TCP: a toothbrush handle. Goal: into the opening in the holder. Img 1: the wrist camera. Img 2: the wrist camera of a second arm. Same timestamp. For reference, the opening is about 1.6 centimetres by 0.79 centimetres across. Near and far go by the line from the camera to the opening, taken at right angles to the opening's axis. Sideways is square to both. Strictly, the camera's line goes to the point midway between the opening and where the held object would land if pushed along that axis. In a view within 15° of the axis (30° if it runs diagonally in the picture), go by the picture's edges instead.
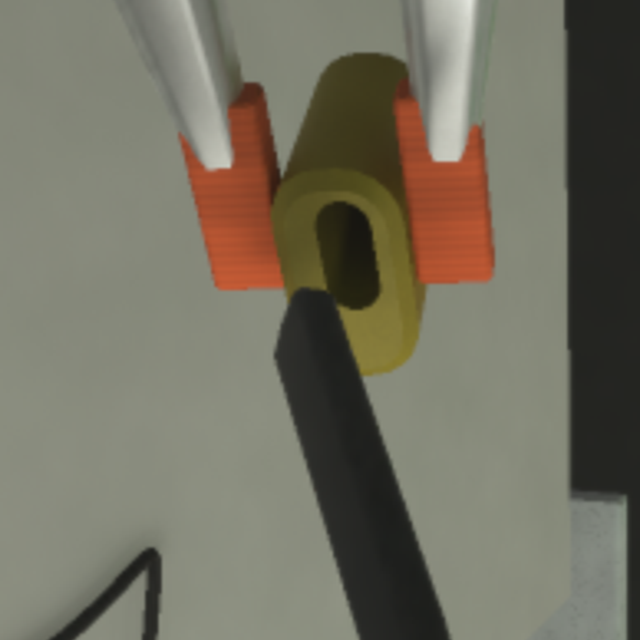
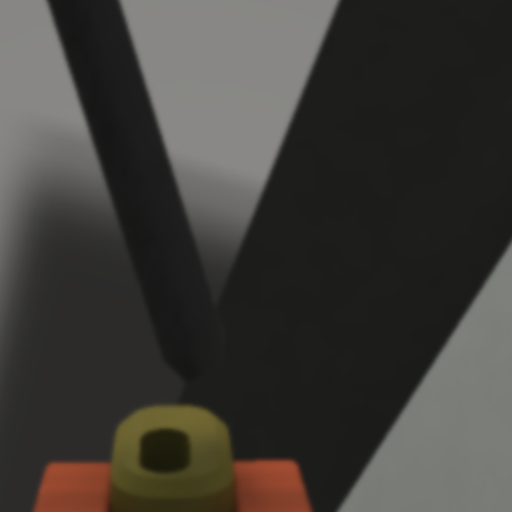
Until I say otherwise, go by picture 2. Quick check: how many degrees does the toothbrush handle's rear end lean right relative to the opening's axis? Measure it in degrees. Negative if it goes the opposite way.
-18
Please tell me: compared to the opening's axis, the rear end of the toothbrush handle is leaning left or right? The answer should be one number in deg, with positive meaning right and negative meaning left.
-18
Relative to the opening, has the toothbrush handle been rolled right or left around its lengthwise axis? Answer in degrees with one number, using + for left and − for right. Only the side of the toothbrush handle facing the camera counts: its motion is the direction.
29
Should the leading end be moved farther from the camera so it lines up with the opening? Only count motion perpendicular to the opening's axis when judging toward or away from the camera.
No
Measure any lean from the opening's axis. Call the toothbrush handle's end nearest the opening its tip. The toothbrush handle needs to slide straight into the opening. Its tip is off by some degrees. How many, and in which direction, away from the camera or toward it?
13 degrees, toward the camera.
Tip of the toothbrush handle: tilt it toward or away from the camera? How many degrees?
Away, 13°
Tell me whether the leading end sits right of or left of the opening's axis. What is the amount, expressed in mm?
Right, 6 mm
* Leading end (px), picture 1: [298, 312]
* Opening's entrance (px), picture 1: [348, 257]
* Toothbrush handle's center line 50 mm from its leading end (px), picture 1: [384, 579]
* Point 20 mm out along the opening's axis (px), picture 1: [330, 325]
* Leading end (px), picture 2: [202, 373]
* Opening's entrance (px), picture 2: [164, 449]
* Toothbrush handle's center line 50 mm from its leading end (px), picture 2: [99, 47]
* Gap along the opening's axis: 12 mm
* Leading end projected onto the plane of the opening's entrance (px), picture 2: [202, 443]
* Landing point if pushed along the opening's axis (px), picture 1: [310, 273]
